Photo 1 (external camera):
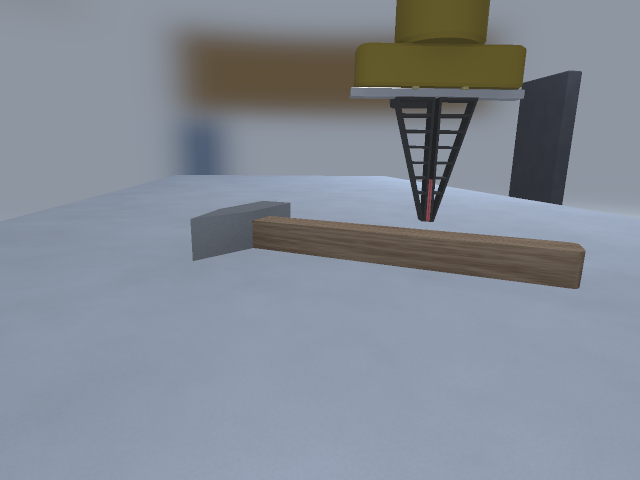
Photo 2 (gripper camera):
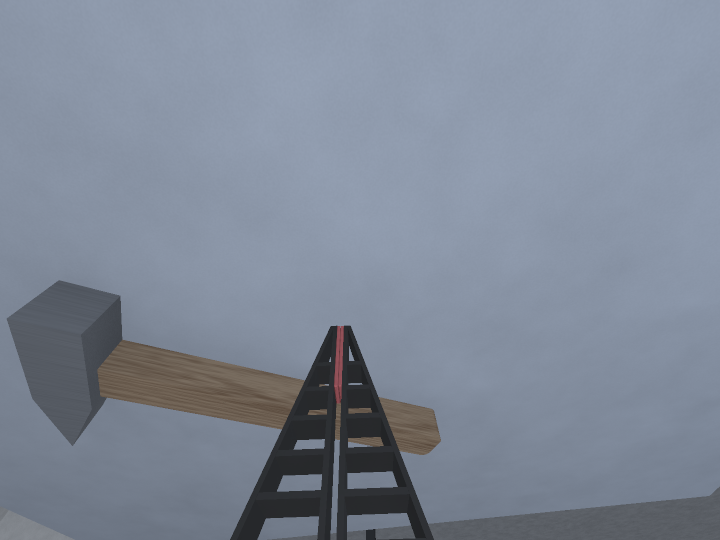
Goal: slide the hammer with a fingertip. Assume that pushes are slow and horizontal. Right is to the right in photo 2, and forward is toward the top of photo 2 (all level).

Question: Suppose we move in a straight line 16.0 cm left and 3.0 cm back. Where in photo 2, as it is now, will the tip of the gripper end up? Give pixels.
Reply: (29, 380)

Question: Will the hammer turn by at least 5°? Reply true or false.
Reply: true

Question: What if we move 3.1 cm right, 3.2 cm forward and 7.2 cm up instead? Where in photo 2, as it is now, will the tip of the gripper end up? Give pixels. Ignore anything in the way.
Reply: (472, 475)

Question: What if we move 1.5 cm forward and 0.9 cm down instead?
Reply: (340, 296)

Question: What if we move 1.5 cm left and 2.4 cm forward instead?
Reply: (304, 294)
